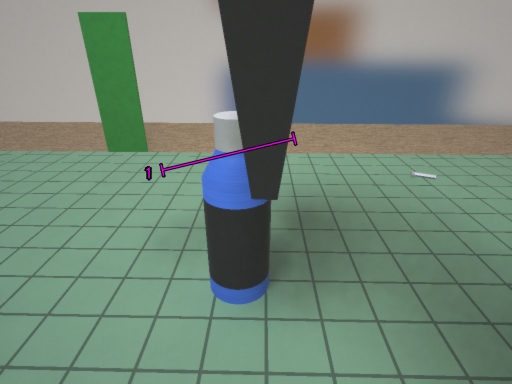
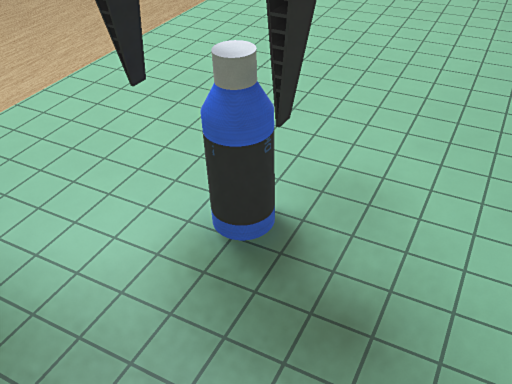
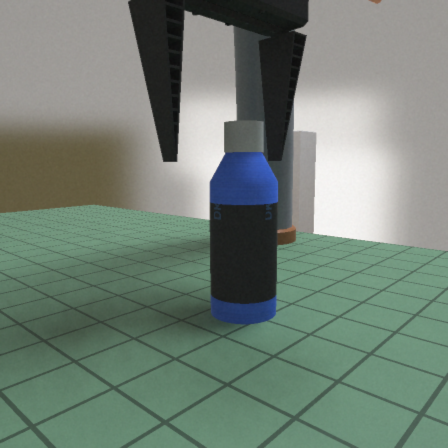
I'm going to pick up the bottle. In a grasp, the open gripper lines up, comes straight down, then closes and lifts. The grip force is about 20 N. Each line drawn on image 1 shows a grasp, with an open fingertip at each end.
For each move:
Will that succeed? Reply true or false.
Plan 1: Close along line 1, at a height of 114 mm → true
